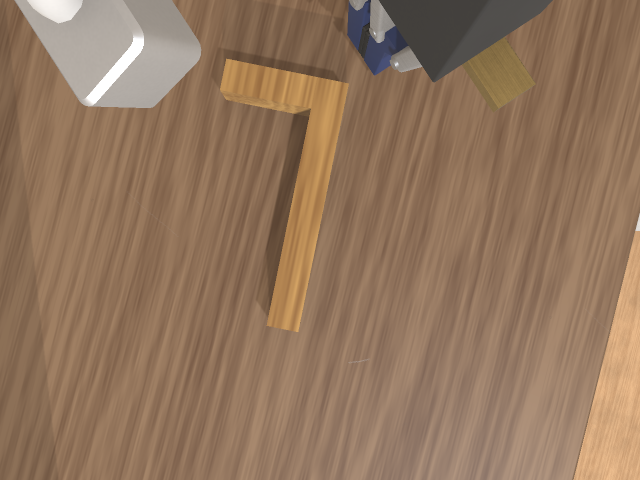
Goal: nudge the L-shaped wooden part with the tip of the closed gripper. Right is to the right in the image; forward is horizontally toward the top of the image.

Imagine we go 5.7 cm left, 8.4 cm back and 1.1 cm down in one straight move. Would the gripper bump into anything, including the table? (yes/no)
yes
